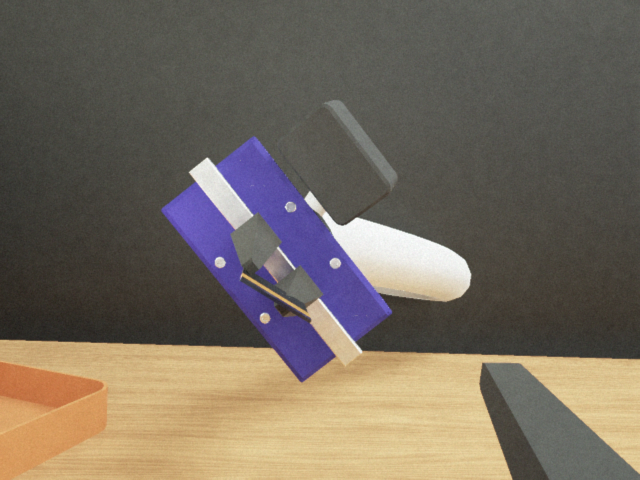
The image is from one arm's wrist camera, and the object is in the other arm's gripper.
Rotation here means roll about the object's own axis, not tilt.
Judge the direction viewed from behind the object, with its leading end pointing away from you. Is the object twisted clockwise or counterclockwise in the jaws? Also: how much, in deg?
Clockwise, 19 deg

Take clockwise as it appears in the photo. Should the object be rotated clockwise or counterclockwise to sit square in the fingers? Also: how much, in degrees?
Clockwise, 19 deg
